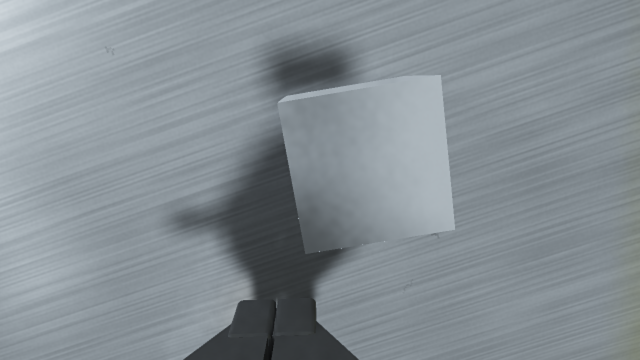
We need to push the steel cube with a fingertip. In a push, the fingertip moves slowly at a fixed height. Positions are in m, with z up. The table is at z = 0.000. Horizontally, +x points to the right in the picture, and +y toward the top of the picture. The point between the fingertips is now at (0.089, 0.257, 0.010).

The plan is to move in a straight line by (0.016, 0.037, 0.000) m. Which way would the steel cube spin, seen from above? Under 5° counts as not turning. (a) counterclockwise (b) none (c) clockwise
c
